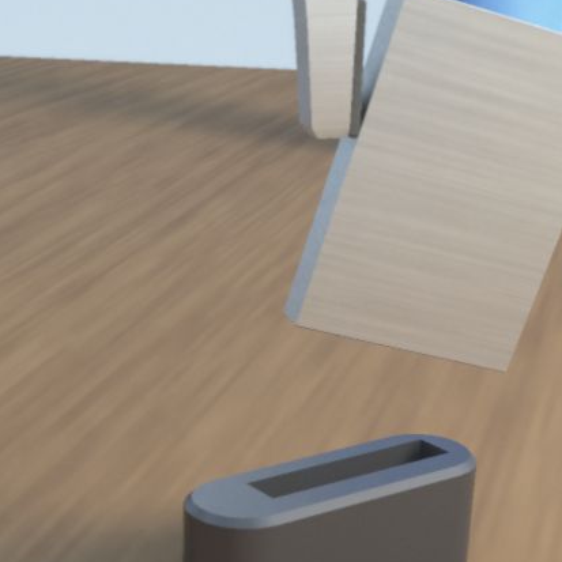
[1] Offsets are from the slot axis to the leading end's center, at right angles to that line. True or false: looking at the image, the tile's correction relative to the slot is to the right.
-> False

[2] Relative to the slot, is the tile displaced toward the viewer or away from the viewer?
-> Toward the viewer

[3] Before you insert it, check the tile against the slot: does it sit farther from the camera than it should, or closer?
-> Closer

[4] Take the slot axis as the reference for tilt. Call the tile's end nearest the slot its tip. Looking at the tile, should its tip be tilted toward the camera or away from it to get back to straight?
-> away

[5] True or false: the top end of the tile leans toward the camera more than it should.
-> False

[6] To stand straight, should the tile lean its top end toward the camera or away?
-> toward

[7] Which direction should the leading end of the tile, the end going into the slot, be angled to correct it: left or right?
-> right
